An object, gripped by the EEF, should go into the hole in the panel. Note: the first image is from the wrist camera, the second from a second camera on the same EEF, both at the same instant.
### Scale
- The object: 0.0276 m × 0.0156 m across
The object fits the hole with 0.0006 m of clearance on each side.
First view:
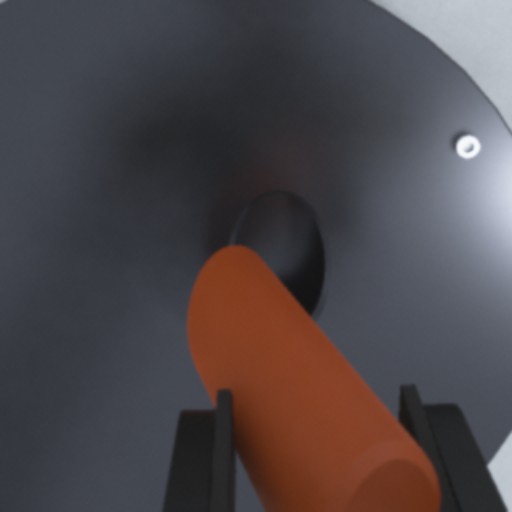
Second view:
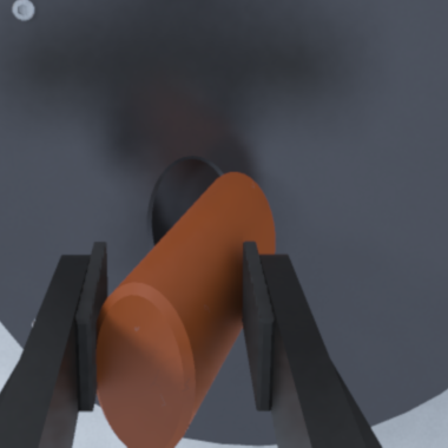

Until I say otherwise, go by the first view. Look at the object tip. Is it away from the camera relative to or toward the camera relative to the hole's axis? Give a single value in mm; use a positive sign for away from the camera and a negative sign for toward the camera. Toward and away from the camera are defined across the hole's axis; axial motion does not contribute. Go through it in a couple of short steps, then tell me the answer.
The first view: tip at (231, 317), hole at (279, 269)
The second view: tip at (237, 237), hole at (192, 226)
Let g be the gap along the axis, d the offset away from the first view's camera, and s the offset to the right in the first view
s ≈ -8.4 mm
In the first view it looks 7.2 mm out along the axis: 0.48 g + 0.87 d + 0.06 s = 7.2
In the second view it looks 2.6 mm out along the axis: 0.42 g - 0.9 d - 0.06 s = 2.6
Solving: g = 11.0 mm, d = 2.8 mm
So: 2.8

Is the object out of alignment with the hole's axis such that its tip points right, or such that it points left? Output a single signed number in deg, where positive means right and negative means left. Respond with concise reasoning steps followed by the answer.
Tip at (231, 317)
30 mm back along its center line: (310, 443)
If it were straight, that would be at (223, 456)
The difference has a component of 87.4 px right
At about 8.11 px/mm, that's 87.4 / 8.11 = 10.8 mm
Its back end leans asin(10.8 / 30) = 21° that way, so its tip points left
So: -21

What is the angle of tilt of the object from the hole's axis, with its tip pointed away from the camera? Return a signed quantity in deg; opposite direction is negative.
0
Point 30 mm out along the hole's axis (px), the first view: (287, 378)
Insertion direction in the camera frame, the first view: [-0.01, -0.29, 0.96]
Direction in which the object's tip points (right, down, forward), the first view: [-0.36, -0.26, 0.89]
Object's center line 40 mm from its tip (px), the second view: (158, 349)
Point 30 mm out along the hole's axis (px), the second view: (196, 301)
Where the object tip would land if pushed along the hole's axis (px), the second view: (233, 214)
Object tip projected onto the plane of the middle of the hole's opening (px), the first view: (232, 284)

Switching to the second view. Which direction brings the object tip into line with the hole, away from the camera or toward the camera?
Away

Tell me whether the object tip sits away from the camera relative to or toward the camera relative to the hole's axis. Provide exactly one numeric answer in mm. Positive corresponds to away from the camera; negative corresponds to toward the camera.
-1.6
